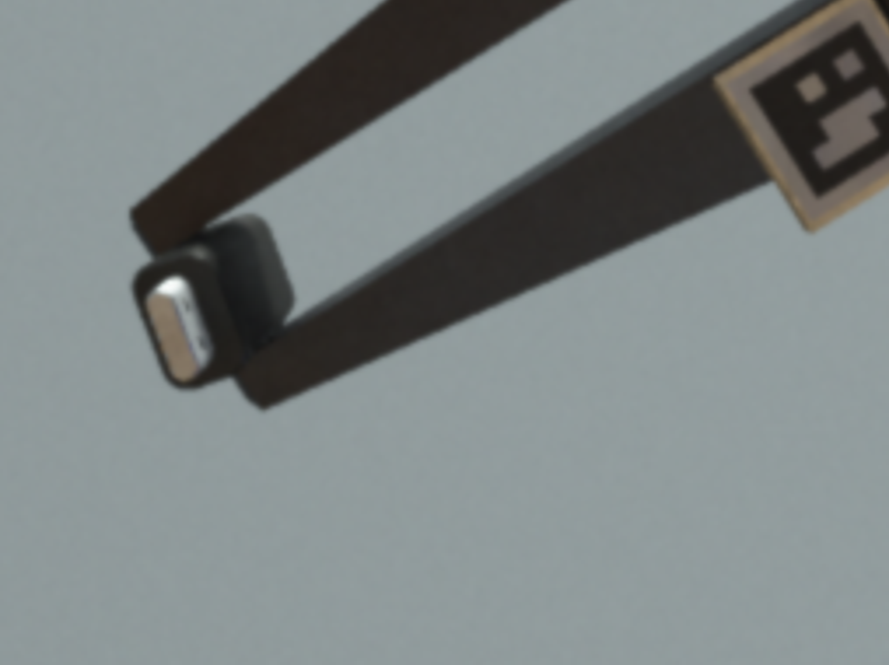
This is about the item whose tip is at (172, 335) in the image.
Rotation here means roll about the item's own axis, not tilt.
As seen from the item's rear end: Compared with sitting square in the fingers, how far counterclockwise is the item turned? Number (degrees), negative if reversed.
13

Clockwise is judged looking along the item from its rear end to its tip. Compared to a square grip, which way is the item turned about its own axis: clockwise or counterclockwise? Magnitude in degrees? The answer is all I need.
Counterclockwise, 13°

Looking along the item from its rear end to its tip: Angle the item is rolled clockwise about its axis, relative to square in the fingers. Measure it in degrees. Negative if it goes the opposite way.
-13
